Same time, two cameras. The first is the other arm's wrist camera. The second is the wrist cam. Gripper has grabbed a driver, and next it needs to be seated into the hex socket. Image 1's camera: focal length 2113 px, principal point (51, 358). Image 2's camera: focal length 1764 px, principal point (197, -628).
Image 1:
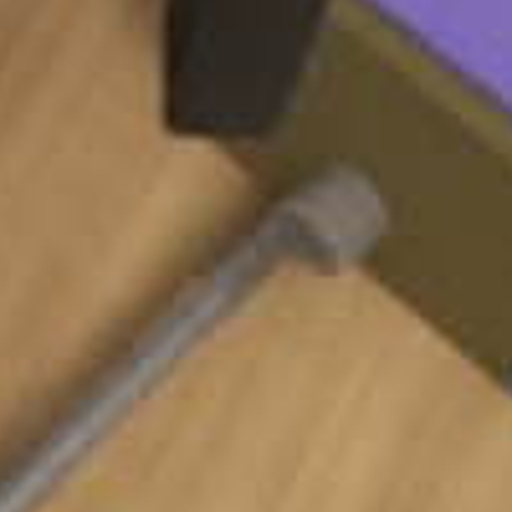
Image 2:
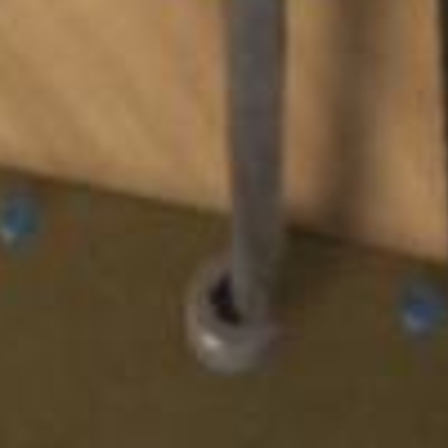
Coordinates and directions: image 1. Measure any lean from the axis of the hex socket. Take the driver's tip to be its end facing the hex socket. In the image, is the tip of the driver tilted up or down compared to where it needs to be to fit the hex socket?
up

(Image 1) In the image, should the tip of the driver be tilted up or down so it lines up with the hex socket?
down

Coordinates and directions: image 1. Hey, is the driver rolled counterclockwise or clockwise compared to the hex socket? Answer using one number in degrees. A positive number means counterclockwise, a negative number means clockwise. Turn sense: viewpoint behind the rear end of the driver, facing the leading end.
5

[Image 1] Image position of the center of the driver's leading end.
(279, 232)

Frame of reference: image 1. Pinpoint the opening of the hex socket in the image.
(305, 242)

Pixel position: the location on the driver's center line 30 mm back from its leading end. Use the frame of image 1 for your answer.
(77, 434)

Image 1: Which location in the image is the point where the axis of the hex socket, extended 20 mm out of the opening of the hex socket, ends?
(165, 368)

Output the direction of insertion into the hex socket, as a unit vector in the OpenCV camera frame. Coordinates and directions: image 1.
[0.71, -0.62, 0.33]

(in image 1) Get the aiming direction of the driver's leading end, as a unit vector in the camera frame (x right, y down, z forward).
[0.67, -0.65, 0.35]

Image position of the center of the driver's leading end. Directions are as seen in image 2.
(259, 305)

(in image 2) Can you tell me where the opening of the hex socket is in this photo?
(235, 299)

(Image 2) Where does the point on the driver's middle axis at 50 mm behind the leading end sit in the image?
(254, 85)

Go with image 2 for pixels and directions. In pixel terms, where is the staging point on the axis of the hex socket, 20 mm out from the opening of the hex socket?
(244, 225)

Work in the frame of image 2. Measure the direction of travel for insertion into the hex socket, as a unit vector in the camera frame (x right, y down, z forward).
[-0.02, 0.71, 0.70]

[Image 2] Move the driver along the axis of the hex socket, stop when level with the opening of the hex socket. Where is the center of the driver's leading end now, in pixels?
(258, 309)

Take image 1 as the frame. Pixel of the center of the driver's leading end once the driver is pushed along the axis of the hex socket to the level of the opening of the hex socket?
(288, 225)
